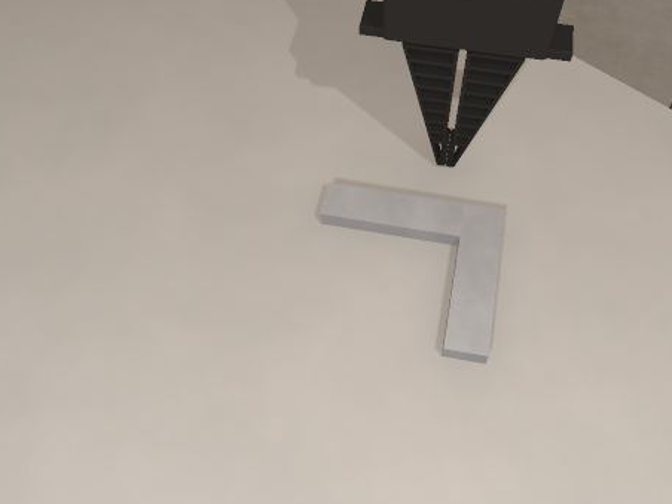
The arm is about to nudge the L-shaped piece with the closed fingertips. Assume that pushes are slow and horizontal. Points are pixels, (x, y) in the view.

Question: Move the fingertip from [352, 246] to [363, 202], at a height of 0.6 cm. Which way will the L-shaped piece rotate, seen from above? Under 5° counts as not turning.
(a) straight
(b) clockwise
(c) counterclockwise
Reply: b
